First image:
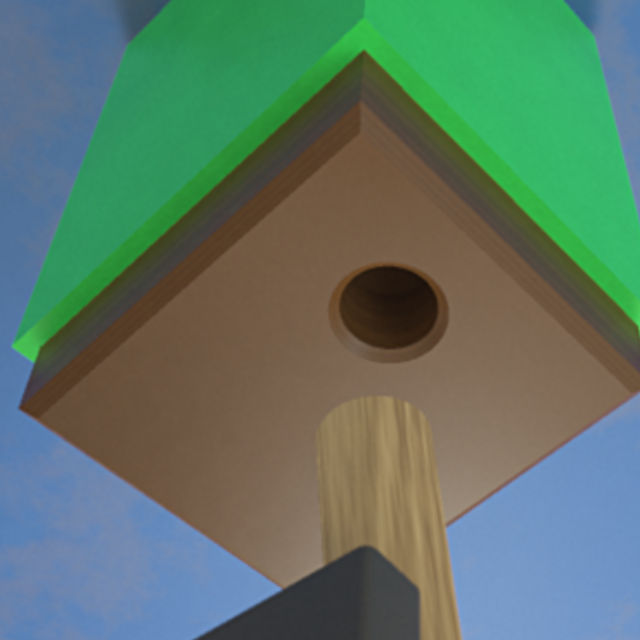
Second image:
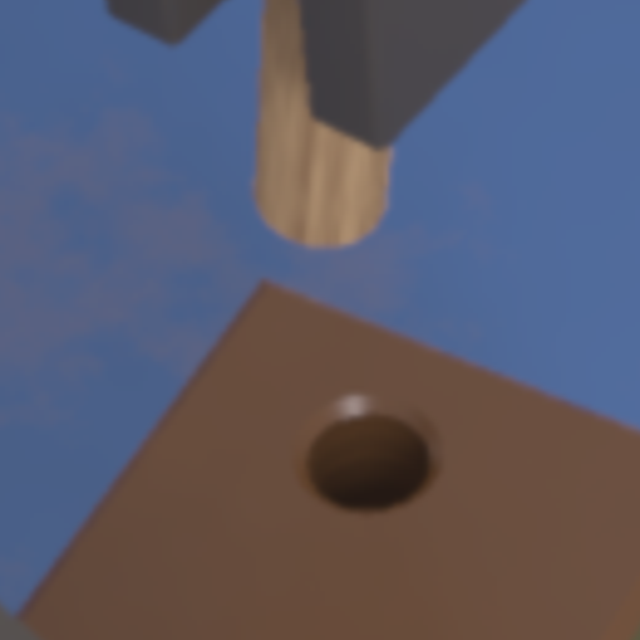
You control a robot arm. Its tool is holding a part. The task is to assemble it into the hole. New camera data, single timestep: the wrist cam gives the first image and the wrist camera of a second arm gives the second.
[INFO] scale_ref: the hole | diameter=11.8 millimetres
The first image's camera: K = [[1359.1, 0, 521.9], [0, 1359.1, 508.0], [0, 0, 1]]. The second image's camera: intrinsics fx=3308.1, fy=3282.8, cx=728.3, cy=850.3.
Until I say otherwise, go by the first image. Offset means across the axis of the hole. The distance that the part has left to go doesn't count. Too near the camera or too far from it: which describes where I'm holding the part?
Too near the camera.

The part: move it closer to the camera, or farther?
Farther

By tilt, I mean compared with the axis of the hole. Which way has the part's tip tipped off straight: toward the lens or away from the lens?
Toward the lens, by 4°.

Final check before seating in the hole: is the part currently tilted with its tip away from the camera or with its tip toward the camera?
It is tilted with its tip 4° toward the camera.

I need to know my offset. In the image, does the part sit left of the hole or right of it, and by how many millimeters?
Left of it, 1 mm

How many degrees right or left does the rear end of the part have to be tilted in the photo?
5° left.

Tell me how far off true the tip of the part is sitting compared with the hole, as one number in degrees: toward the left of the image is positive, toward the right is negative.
5°

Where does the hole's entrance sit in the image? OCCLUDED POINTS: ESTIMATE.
(388, 314)

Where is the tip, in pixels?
(373, 435)

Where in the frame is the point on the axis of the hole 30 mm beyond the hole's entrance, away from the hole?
(384, 478)

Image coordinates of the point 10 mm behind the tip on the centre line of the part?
(381, 507)

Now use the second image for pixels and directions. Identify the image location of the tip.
(320, 200)

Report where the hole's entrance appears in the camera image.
(367, 454)

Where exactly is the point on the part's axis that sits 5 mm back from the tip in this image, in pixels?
(322, 163)

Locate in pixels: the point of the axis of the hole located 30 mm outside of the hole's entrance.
(350, 241)

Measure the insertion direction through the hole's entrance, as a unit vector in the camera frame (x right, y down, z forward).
[-0.04, 0.51, 0.86]

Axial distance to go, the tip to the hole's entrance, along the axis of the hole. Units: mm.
30 mm

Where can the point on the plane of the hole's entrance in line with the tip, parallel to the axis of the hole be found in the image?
(340, 413)

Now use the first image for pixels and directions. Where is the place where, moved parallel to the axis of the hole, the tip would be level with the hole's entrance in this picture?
(379, 274)

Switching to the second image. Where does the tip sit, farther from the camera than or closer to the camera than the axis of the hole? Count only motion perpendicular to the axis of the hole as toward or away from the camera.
Farther

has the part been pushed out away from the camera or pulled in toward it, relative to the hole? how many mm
pushed out away from the camera, 5 mm
